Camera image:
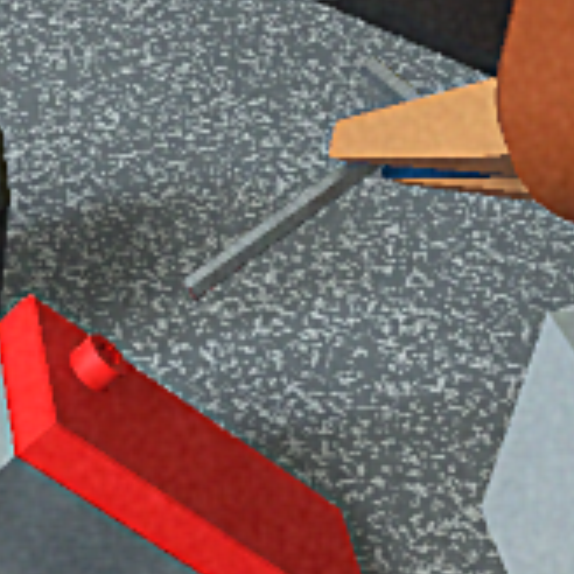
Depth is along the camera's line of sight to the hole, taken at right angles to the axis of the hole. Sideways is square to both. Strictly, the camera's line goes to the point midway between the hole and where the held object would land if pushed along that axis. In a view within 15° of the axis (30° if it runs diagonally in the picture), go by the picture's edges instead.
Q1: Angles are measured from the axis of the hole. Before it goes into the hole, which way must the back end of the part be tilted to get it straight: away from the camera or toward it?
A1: The back end must be tilted 28° toward the camera.
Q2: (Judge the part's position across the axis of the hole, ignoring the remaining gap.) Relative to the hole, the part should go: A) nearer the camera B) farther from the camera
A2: B
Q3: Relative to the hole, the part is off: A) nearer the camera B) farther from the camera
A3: A
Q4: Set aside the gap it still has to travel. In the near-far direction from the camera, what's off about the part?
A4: It's too near the camera.
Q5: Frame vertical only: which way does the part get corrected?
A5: Toward the top
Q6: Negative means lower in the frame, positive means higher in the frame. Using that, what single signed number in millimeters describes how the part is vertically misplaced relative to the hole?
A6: -0.8 mm
